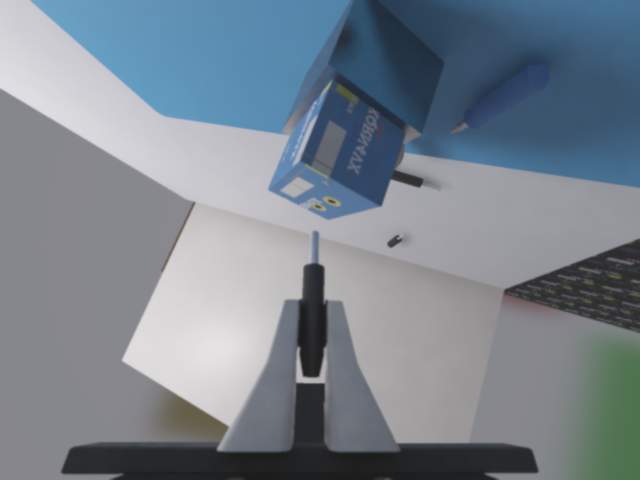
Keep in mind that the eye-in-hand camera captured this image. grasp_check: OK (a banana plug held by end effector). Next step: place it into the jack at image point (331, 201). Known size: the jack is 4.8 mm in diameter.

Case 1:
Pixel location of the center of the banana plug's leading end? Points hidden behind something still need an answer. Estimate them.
(314, 232)
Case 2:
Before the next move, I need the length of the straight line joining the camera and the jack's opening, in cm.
14.7 cm
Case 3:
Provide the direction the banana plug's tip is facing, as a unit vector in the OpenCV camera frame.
[0.01, -0.86, 0.50]
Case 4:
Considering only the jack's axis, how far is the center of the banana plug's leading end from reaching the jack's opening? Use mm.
22.4 mm
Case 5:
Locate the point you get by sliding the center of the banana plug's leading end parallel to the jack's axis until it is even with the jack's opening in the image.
(331, 188)
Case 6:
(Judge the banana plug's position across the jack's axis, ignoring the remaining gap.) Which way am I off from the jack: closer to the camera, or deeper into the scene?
Closer to the camera.
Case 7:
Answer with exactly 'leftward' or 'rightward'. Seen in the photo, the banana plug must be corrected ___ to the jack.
rightward
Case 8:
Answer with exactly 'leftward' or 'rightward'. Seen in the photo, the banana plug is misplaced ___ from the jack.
leftward
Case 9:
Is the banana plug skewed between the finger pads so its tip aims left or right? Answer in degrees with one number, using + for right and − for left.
0
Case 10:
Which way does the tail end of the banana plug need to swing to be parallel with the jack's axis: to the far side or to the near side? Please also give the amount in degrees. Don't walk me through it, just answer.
Far side, 22°
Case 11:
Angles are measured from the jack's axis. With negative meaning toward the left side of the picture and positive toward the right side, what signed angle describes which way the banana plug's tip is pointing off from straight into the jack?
-16°
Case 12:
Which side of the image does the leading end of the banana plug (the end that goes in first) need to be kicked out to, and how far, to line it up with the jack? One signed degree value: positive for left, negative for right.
-16°
